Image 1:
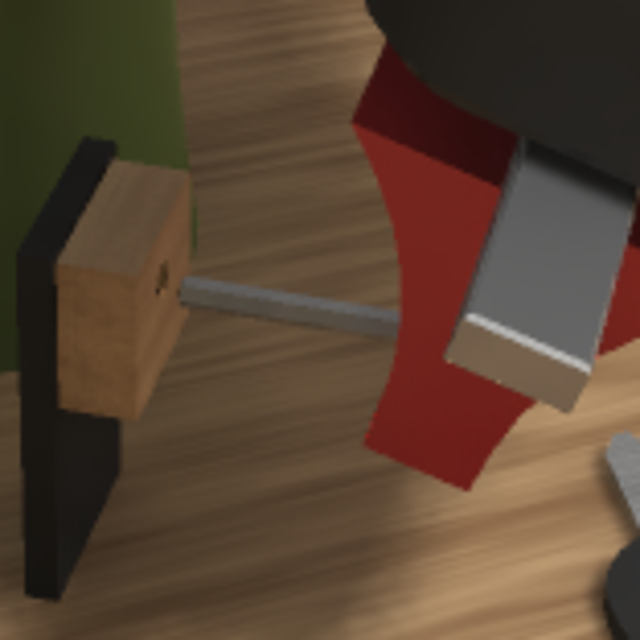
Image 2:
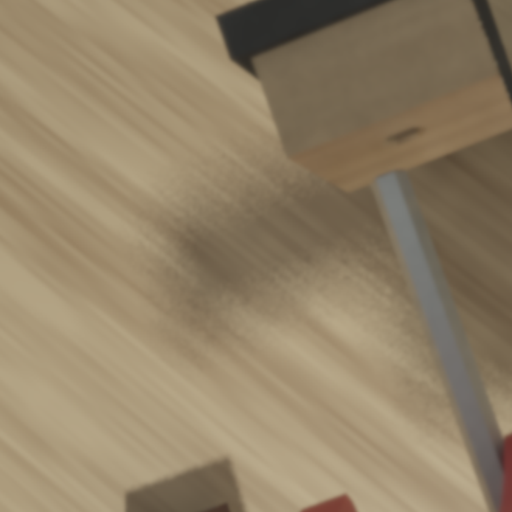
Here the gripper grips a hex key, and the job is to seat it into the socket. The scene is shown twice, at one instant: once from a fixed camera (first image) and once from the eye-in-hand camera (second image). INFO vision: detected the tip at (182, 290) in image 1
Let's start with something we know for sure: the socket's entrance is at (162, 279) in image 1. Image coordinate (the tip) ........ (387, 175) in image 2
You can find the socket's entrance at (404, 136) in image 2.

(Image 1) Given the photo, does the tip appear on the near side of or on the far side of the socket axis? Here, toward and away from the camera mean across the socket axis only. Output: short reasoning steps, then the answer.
Image 1: tip at (182, 290), socket at (162, 279)
Image 2: tip at (387, 175), socket at (404, 136)
Let g be the gap along the axis, d the offset away from image 1's camera, and s the offset downward in image 1
s ≈ 0.8 mm
In image 1 it looks 2.4 mm out along the axis: 0.97 g + 0.24 d = 2.4
In image 2 it looks -2.7 mm across the axis (right is positive): 0.83 d - 0.55 s = -2.7
Solving: g = 3.1 mm, d = -2.7 mm
Answer: Near side
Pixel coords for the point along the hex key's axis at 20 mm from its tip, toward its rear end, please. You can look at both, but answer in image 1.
(351, 319)
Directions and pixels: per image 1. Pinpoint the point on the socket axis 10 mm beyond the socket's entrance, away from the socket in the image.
(246, 293)
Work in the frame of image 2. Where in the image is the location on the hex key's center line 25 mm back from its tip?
(480, 432)
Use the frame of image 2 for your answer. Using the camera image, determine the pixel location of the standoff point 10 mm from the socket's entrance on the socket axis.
(440, 236)
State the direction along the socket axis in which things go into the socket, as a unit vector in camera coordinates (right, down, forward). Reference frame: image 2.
[-0.34, -0.93, 0.09]
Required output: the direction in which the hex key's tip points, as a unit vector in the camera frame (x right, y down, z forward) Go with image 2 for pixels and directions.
[-0.34, -0.93, 0.09]
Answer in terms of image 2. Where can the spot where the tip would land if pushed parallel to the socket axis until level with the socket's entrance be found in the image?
(376, 144)
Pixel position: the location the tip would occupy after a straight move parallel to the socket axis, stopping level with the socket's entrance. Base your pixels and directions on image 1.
(155, 286)
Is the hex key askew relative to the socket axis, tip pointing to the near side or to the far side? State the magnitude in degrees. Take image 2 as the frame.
0°
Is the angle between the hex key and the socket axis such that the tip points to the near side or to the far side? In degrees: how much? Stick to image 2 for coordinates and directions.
0°
